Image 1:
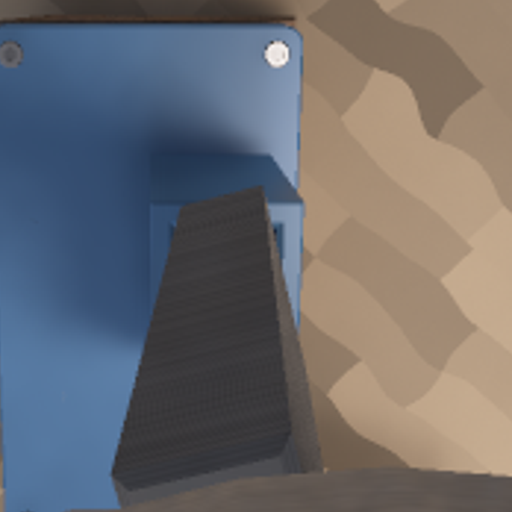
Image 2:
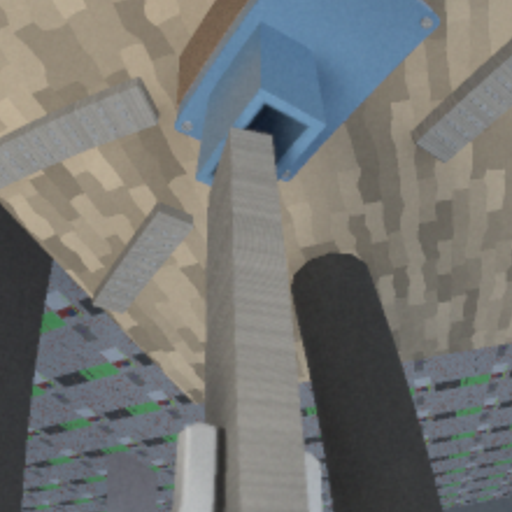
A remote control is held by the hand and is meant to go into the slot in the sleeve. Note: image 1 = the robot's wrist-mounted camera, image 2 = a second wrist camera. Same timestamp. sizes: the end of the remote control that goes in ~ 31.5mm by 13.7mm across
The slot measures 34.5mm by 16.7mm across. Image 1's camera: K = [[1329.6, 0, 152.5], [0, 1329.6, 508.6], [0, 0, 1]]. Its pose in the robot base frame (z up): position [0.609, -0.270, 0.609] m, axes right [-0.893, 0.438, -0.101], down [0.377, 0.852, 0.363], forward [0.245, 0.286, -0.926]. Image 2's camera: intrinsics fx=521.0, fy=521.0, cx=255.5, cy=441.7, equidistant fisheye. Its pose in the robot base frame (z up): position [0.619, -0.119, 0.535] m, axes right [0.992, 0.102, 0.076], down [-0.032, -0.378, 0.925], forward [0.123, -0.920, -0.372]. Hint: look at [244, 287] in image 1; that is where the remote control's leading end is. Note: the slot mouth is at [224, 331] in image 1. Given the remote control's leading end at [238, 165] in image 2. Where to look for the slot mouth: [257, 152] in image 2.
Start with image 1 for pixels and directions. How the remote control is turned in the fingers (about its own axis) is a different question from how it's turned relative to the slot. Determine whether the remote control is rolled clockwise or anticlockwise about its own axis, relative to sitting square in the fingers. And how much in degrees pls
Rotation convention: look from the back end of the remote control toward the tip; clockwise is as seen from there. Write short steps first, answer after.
Across its tip, its midline runs from [211, 295] to [277, 278]
Square in the fingers, that would run from [210, 286] to [278, 287]
So it's rolled about 15° anticlockwise
Answer: Anticlockwise, 15 degrees
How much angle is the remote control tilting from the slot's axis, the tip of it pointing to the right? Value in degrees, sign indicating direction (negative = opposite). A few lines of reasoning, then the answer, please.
Tip at [244, 287]
50 mm back along its center line: [245, 367]
If it were straight, that would be at [268, 366]
The difference has a component of 22.7 px to the left
At about 7.57 px/mm, that's 22.7 / 7.57 = 3.0 mm
Its back end leans asin(3.0 / 50) = 3° that way, so its tip points to the right
Answer: +3
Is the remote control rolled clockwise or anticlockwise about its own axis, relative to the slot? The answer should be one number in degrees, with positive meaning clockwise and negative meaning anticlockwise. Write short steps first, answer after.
Across its tip, its midline runs from [211, 295] to [277, 278]
Matched to the slot, that would run from [210, 286] to [278, 287]
So it's rolled about 15° anticlockwise
Answer: -15
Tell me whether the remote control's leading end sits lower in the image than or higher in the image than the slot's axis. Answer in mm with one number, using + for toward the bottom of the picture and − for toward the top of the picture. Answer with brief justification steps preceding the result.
Tip at [244, 287], slot at [224, 331]
Gap along the axis ≈ 0.7 mm
Pushed straight in, it lands at [244, 286]
Its miss has a component of 45.3 px toward the top of the picture
Scale that way ≈ 5.85 px/mm
Offset = 45.3 / 5.85 = 7.7 mm
Answer: -7.7
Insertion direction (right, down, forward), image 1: [0.00, -0.36, 0.93]
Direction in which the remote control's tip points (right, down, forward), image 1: [0.06, -0.37, 0.93]
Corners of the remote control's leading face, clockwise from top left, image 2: [233, 128], [266, 135], [242, 198], [212, 193]
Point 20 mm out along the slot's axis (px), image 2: [257, 186]
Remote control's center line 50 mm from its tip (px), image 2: [241, 269]
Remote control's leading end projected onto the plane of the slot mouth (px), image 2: [238, 164]
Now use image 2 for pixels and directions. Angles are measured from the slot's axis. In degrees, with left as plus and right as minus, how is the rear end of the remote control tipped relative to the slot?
-3°
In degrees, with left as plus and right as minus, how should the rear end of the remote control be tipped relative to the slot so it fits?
+3°
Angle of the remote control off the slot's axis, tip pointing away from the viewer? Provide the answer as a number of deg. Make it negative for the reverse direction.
-2
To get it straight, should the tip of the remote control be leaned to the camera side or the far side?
Lean it 2° to the far side.
